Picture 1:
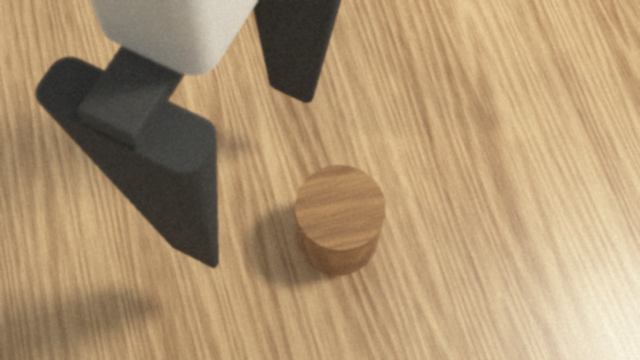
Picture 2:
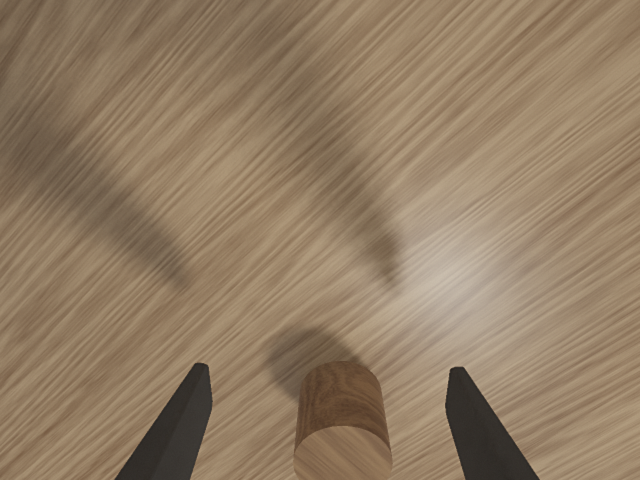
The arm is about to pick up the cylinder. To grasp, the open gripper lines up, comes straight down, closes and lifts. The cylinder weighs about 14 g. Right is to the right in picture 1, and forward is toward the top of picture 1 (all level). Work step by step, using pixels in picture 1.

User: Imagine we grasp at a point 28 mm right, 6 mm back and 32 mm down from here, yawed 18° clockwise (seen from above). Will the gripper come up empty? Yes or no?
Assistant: Open fingertips: (261, 278) and (384, 164)
Their height above the table: 3 mm
Way in: clear.
The fingers overlap it by 27 mm from their tips.
Width at the pads: 30 mm
Once gripped, the pads press on it head-on.
Weight: about 14 g
Center of mass: (338, 221), 8 mm horizontally from the middle of where it's gripped
The pads can hold that.
Answer: No
